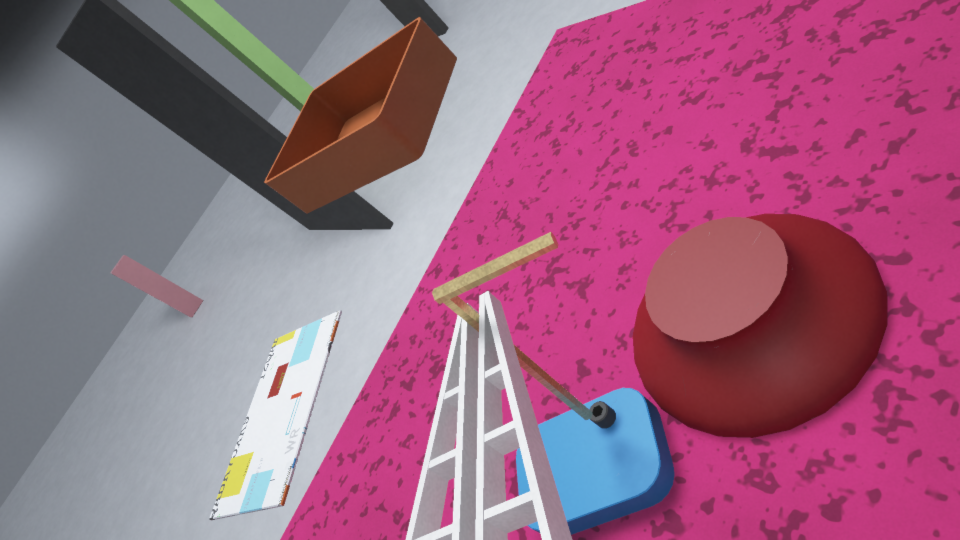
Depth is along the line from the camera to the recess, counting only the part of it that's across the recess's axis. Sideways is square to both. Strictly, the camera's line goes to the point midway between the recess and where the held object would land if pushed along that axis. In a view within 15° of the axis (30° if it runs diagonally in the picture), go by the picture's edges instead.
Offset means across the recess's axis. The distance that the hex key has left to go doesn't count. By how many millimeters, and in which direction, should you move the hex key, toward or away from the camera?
3.6 mm away from the camera

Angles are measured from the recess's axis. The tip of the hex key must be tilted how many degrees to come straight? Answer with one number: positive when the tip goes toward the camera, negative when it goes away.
+10°

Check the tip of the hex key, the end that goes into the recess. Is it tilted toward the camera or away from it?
Away from it

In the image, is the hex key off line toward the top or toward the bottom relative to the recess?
Toward the bottom

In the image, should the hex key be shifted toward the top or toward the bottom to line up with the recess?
Toward the top

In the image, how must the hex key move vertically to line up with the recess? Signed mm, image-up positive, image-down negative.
+2.9 mm
